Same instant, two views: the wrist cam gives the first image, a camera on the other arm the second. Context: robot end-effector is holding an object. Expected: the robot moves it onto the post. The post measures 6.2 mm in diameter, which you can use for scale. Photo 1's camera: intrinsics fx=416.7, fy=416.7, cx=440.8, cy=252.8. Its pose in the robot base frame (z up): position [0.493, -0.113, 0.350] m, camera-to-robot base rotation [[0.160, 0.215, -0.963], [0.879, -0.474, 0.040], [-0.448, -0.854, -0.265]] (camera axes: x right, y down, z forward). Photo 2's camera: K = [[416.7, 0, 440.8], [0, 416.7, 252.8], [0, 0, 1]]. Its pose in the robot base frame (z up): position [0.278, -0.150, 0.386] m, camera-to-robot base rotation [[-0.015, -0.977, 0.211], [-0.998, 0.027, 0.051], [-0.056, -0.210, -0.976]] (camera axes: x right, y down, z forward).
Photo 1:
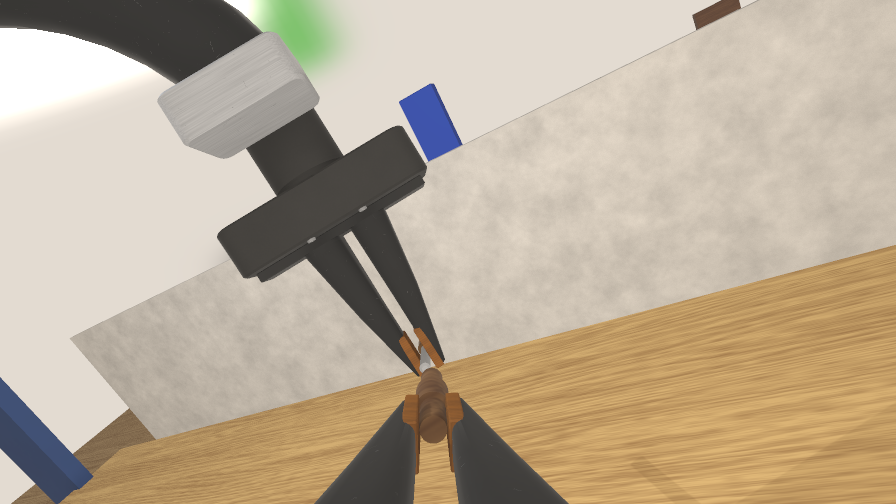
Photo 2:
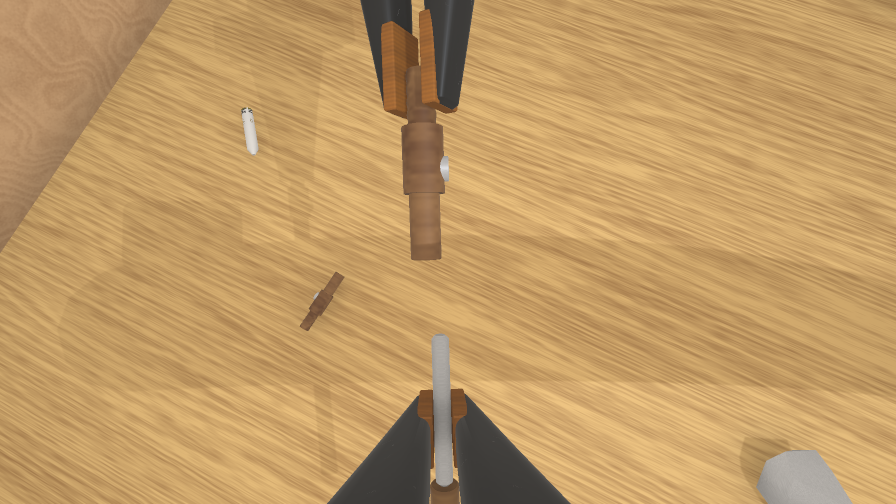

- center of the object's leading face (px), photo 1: [431, 378]
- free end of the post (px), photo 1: [425, 368]
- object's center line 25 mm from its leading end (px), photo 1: [432, 394]
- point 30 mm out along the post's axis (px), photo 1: [424, 384]
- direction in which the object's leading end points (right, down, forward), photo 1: [-0.03, 0.02, 1.00]
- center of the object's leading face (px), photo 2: [426, 259]
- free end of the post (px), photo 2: [440, 334]
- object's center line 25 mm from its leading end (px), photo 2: [424, 186]
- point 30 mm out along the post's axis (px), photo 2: [437, 249]
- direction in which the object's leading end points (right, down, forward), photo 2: [0.03, 1.00, 0.06]
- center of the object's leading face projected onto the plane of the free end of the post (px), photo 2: [428, 335]
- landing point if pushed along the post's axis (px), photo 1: [431, 365]

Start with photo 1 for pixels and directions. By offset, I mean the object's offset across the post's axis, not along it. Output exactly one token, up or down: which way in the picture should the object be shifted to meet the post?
down
